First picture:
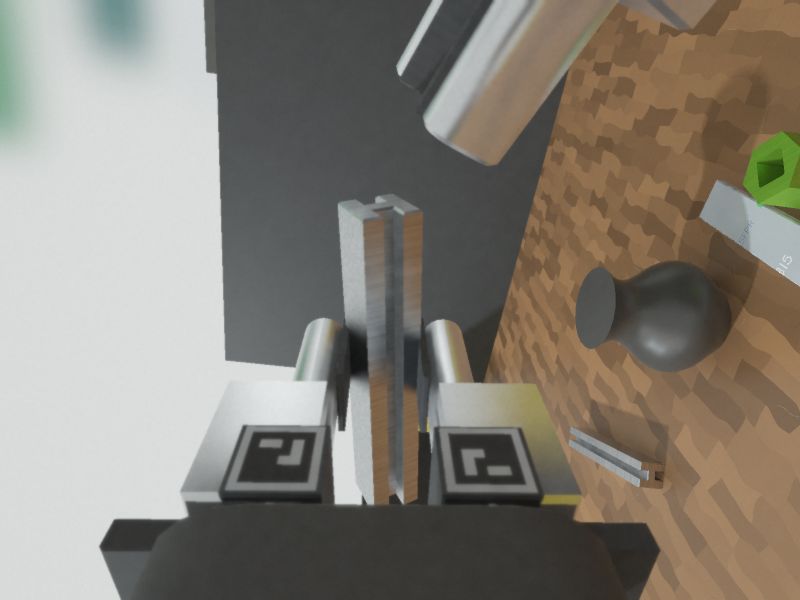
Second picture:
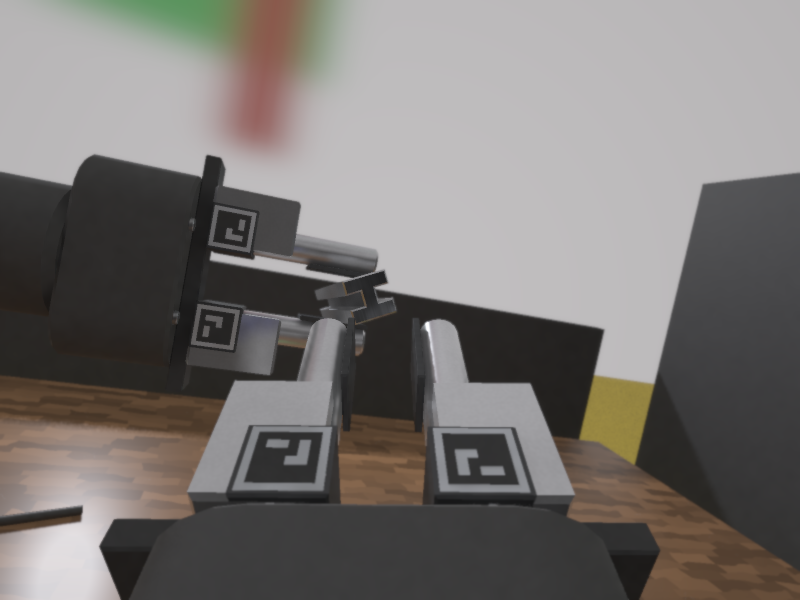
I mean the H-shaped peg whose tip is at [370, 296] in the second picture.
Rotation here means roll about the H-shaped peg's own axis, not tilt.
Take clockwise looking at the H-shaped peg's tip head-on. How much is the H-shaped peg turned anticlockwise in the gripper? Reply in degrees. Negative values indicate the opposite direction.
26

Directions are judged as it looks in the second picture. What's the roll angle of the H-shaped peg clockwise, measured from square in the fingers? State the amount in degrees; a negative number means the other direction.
-26

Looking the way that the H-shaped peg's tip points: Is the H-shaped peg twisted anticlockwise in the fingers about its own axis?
No

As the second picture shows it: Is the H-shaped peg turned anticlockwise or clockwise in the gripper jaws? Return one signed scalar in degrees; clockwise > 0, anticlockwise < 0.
-26
